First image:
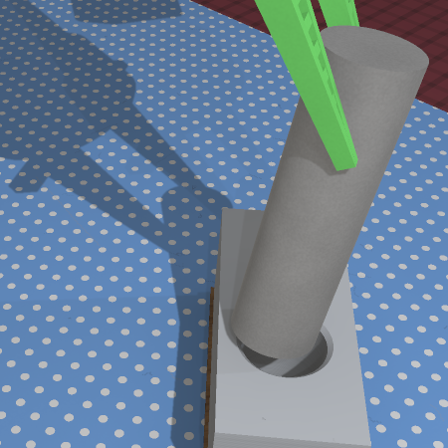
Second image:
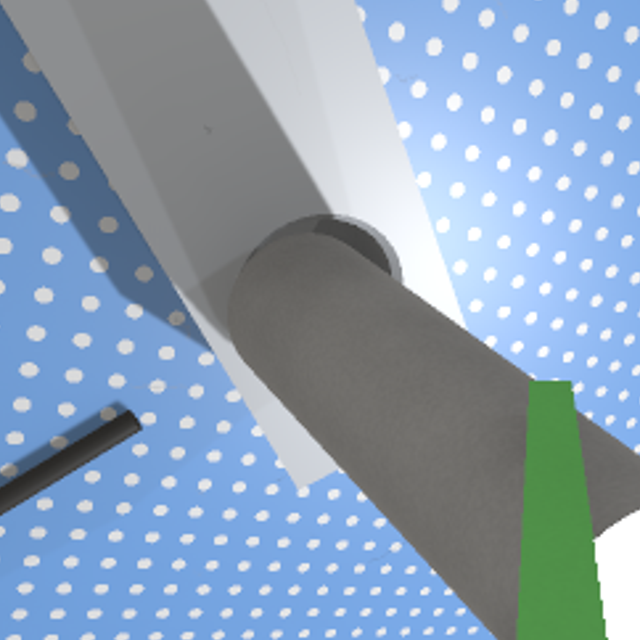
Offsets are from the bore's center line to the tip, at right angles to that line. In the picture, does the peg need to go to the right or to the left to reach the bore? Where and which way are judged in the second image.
It needs to go to the right.
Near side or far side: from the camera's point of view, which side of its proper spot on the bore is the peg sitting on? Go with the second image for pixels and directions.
Near side
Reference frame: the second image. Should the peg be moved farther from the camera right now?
Yes
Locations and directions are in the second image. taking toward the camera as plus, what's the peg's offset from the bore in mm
+1.7 mm
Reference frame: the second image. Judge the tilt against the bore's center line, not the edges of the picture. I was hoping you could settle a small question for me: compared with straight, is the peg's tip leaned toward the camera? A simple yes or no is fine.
No
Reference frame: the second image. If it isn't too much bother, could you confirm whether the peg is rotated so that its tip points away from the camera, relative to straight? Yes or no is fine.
Yes
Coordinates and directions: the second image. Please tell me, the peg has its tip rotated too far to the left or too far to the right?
Too far to the left.
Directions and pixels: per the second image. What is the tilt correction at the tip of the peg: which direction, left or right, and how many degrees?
Right, 9°
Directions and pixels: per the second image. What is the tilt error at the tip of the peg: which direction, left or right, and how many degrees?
Left, 9°
